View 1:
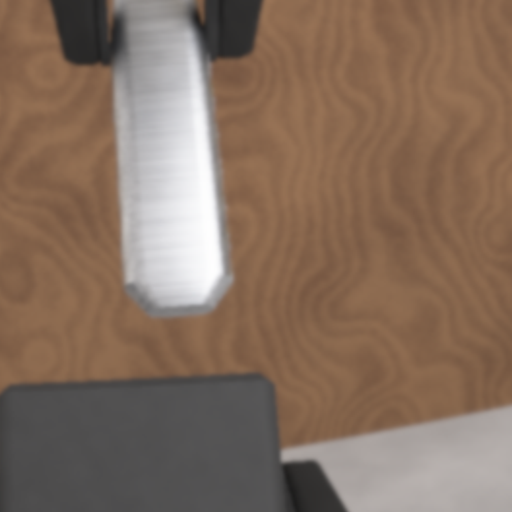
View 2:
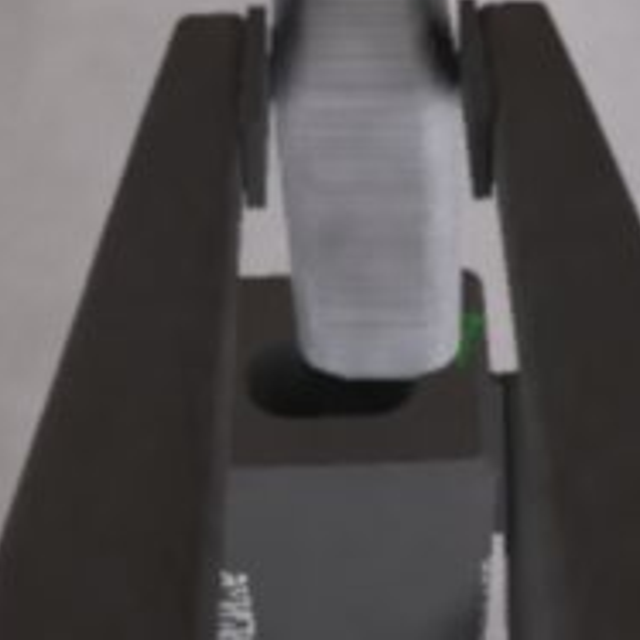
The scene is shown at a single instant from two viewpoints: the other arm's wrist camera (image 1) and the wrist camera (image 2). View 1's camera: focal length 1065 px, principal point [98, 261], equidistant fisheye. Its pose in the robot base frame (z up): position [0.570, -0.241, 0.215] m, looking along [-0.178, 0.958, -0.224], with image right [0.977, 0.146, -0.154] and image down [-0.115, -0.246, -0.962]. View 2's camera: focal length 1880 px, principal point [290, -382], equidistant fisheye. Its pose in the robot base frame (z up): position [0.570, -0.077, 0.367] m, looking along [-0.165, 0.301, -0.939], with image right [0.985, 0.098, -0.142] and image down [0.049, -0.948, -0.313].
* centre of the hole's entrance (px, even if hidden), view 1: [147, 401]
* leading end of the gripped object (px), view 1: [180, 310]
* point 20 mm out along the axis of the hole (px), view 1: [141, 276]
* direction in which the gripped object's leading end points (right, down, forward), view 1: [0.05, 0.92, -0.38]
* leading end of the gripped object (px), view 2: [380, 359]
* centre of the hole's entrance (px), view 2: [331, 377]
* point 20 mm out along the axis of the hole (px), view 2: [324, 272]
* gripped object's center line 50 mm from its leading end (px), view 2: [362, 47]
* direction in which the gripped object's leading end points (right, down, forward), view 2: [0.06, 0.81, 0.59]
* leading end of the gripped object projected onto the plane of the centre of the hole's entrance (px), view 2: [382, 418]
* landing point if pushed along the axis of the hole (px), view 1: [185, 388]
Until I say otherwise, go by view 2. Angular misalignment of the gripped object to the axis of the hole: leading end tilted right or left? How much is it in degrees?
right, 1 degree
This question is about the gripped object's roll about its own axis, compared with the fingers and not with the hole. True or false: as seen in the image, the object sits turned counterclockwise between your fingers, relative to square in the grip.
False
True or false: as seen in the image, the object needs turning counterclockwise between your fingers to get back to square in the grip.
True
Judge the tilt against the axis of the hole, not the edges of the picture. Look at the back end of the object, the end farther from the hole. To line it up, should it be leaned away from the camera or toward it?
Away
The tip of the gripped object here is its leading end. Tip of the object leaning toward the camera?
No
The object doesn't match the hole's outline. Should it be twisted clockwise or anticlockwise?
anticlockwise
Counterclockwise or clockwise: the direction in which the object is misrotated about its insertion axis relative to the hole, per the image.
clockwise
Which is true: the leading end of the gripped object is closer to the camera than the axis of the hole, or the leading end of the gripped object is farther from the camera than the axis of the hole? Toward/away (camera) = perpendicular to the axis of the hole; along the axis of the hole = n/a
closer
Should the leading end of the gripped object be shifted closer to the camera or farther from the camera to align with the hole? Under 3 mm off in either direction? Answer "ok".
farther
